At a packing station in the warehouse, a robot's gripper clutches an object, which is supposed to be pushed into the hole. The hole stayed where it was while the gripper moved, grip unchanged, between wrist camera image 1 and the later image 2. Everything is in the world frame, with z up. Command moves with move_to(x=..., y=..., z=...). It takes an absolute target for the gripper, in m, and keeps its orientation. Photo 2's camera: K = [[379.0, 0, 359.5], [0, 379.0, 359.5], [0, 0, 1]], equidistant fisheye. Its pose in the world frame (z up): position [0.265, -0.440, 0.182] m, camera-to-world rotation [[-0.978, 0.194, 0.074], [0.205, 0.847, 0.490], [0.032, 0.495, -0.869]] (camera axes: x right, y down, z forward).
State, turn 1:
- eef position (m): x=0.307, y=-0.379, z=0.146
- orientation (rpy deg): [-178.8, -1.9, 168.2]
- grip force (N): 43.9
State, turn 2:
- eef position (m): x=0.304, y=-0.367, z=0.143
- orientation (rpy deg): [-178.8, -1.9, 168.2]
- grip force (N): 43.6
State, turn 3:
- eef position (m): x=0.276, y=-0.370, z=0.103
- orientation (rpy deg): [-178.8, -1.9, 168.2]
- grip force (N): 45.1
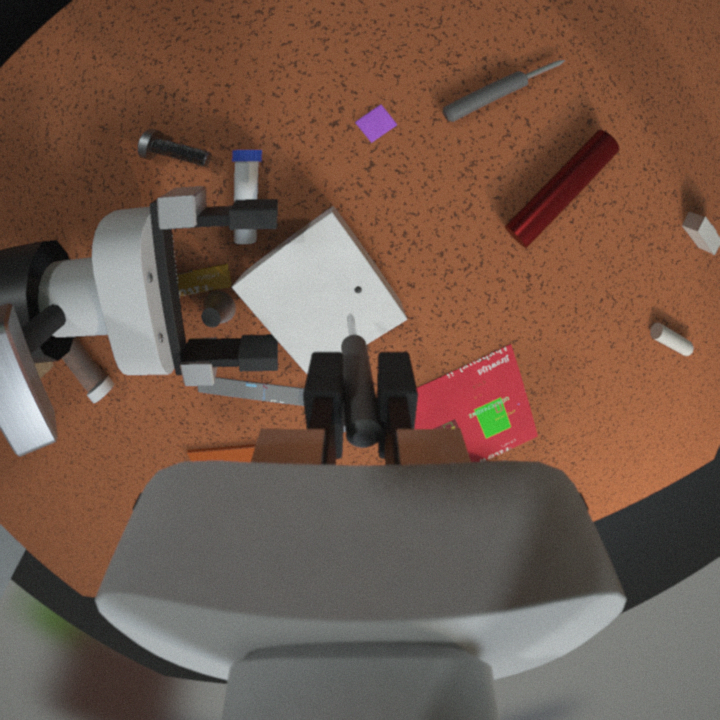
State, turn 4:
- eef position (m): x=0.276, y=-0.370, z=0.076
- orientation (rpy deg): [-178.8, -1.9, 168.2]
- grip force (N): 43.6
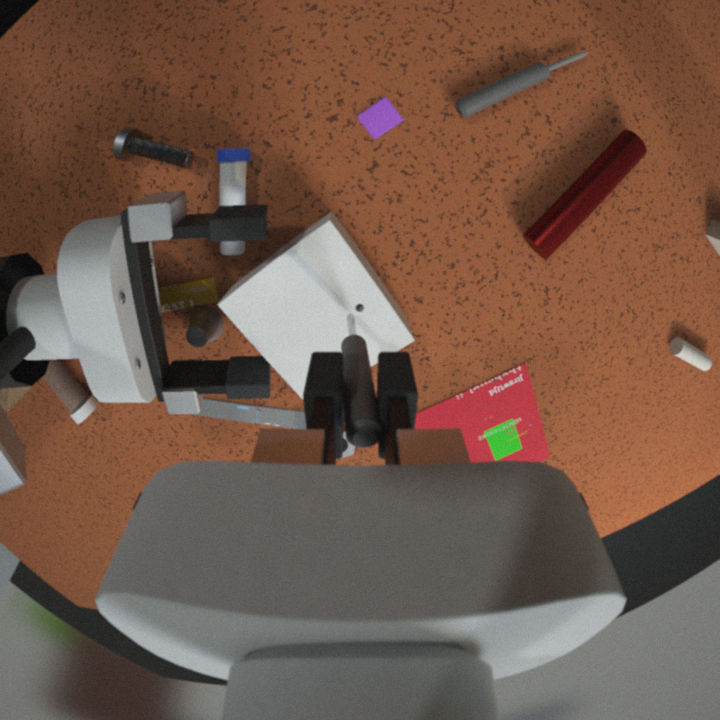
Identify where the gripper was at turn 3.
x=0.276, y=-0.370, z=0.103
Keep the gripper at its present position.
move_to(x=0.276, y=-0.370, z=0.076)
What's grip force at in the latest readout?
43.6 N
